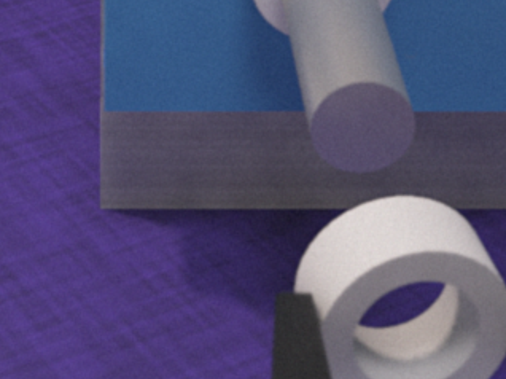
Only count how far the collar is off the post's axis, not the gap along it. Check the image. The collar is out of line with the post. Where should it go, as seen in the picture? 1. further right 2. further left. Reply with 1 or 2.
1

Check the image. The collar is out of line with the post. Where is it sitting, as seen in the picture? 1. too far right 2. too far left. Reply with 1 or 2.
2

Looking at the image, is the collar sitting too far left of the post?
Yes

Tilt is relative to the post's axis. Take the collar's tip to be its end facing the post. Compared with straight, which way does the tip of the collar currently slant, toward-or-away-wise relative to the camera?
Toward the camera

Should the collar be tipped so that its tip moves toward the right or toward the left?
Its tip should move toward the right.
